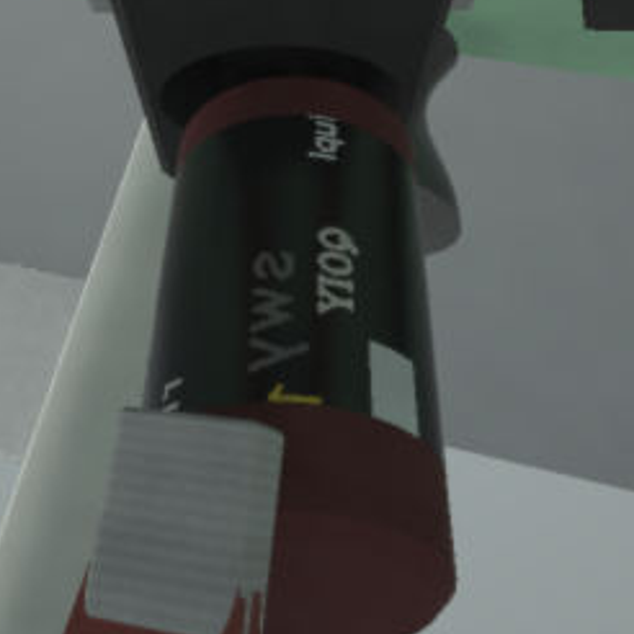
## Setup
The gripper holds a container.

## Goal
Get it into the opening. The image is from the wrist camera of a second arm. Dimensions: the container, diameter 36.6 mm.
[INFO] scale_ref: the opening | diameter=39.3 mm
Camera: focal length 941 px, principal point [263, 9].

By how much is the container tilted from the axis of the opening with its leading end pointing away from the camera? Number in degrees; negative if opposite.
19.5
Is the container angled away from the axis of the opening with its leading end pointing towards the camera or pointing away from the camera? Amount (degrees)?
away, 19.5°
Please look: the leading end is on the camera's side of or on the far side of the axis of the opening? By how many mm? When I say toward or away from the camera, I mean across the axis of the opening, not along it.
far side, 0.6 mm
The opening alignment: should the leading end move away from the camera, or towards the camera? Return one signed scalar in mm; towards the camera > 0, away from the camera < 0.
0.6
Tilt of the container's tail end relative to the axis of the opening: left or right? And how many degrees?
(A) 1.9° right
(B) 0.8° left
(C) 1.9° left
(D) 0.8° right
C
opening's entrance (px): [280, 103]
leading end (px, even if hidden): [296, 151]
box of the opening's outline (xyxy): [159, 46, 402, 149]
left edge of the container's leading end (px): [194, 149]
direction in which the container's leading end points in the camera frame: [0.05, -0.64, 0.77]
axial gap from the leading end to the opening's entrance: 8.1 mm
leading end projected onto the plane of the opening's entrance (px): [295, 104]
